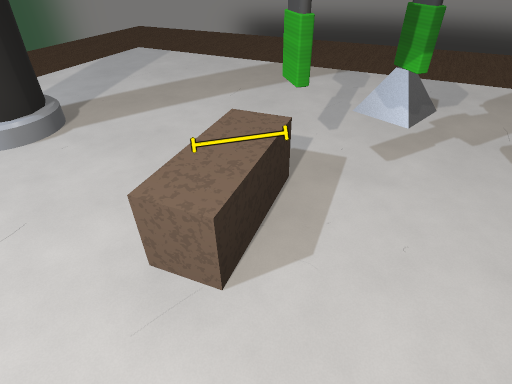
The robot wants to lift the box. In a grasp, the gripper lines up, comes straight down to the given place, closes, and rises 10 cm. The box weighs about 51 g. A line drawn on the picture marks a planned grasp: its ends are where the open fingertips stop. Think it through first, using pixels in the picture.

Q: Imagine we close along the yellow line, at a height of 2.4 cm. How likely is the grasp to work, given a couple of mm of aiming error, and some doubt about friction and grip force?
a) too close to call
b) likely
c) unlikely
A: Open fingertips: (193, 145) and (285, 132)
Way in: clear.
The fingers overlap it by 2.2 cm from their tips.
They meet a corner or a slope.
That's too steep for friction to hold.
Answer: c
